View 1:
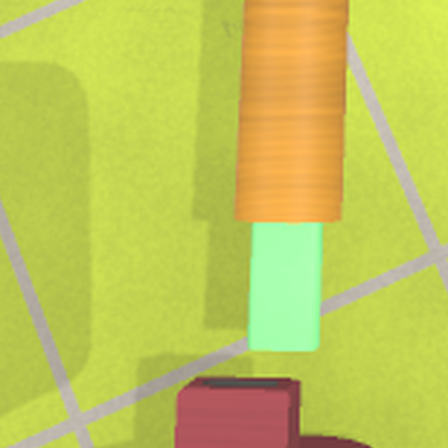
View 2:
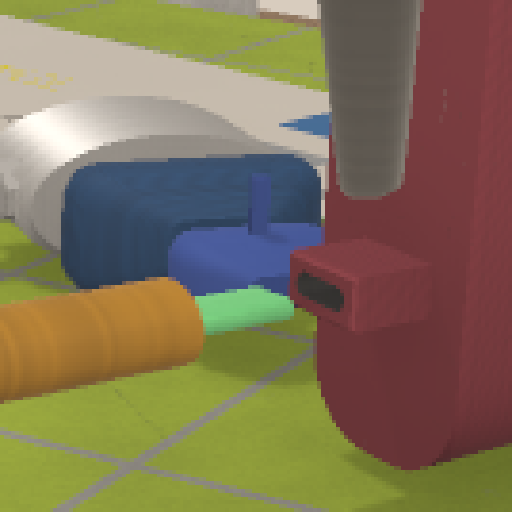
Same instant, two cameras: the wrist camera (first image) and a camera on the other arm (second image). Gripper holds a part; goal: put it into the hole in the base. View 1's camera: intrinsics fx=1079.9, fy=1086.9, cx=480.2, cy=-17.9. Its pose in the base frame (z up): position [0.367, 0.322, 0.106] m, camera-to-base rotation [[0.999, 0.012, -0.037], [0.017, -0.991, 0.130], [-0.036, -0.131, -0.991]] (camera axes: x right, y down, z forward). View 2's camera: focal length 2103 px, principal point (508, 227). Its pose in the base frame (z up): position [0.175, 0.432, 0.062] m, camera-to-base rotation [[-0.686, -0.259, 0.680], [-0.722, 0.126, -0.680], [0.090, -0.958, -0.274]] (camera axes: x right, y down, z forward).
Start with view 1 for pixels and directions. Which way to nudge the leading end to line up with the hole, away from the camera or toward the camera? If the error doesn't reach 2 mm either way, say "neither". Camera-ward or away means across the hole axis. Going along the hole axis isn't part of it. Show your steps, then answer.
View 1: leading end at (283, 348), hole at (240, 383)
View 2: leading end at (273, 302), hole at (319, 291)
Let g be the gap along the axis, d the offset away from view 1's camera, and s the offset to the right in view 1
s ≈ 4.1 mm
In view 1 it looks 3.2 mm out along the axis: 0.98 g + 0.22 d = 3.2
In view 2 it looks 0.2 mm across the axis (down is positive): 0.98 d - 0.18 s = 0.2
Solving: g = 3.1 mm, d = 1.0 mm
So: neither
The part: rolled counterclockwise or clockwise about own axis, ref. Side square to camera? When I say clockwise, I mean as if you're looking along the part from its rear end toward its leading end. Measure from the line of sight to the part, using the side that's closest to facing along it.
clockwise
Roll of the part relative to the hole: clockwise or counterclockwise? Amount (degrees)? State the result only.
counterclockwise, 3°
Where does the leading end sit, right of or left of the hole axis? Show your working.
Leading end at (283, 348), hole at (240, 383)
Gap along the axis ≈ 3.1 mm
Pushed straight in, it lands at (281, 379)
Its miss has a component of 41.0 px right
Scale that way ≈ 9.95 px/mm
Offset = 41.0 / 9.95 = 4.1 mm
So: right
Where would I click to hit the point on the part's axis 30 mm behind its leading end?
(294, 57)
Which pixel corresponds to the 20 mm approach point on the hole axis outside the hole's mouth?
(249, 182)
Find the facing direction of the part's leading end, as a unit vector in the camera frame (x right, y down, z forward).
[-0.02, 0.99, -0.13]
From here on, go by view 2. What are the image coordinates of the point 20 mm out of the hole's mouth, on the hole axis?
(162, 321)
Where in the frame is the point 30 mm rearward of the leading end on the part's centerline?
(25, 349)
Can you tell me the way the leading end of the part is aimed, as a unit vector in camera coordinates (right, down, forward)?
[0.72, -0.13, 0.68]
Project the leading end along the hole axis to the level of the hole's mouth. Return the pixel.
(296, 298)
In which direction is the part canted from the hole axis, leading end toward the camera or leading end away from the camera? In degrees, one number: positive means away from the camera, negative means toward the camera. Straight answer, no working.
0
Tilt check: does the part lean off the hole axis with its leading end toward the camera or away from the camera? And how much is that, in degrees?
0°
